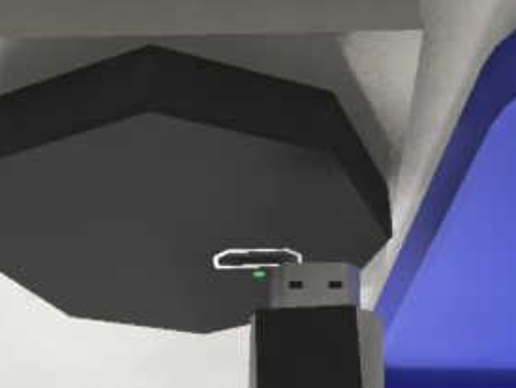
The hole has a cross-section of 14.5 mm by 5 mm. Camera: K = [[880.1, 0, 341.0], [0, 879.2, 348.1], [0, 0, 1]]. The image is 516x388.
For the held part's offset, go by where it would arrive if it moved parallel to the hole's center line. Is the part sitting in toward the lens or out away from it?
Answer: in
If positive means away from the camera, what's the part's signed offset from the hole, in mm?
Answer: -15.3 mm
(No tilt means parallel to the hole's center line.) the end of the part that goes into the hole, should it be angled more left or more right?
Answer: left
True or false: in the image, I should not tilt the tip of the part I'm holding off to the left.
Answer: False
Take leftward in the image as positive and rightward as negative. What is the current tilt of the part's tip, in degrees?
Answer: -2.7°
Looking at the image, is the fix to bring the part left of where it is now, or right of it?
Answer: The fix is to bring it left.
